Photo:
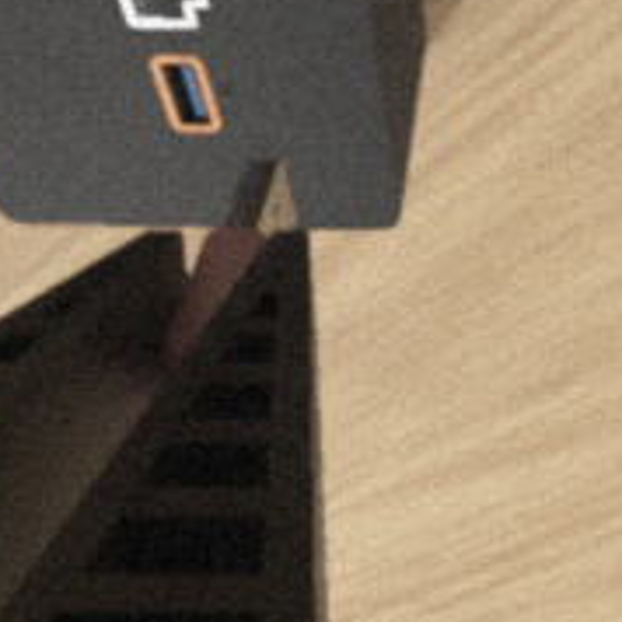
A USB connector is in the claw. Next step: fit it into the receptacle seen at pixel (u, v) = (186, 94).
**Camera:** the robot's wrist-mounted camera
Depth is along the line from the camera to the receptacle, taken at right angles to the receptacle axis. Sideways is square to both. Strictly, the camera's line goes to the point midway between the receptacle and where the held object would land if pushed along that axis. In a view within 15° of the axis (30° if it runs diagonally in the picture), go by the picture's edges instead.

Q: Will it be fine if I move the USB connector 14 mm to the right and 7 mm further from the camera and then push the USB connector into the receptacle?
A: Not yet. That move goes the wrong way. Tilt the USB connector's rear end 3° to the right, pivoting on its tip. Shift the USB connector 14 mm to the left and 7 mm further from the camera. Then slide it straight in.
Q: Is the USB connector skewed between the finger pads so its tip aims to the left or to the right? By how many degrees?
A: 5° right
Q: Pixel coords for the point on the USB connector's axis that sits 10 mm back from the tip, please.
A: (253, 248)
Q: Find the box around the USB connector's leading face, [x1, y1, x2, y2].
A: [247, 156, 297, 218]
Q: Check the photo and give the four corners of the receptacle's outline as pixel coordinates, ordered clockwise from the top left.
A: (158, 62), (193, 62), (213, 125), (179, 125)
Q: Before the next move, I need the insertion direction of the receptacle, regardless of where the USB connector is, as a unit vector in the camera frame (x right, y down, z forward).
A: [0.03, -0.74, 0.67]
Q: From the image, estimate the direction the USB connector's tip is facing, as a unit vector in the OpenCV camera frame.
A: [0.09, -0.74, 0.66]
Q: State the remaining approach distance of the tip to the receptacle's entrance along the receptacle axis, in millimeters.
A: 19 mm
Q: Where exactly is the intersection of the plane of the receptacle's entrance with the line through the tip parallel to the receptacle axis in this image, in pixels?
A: (297, 90)
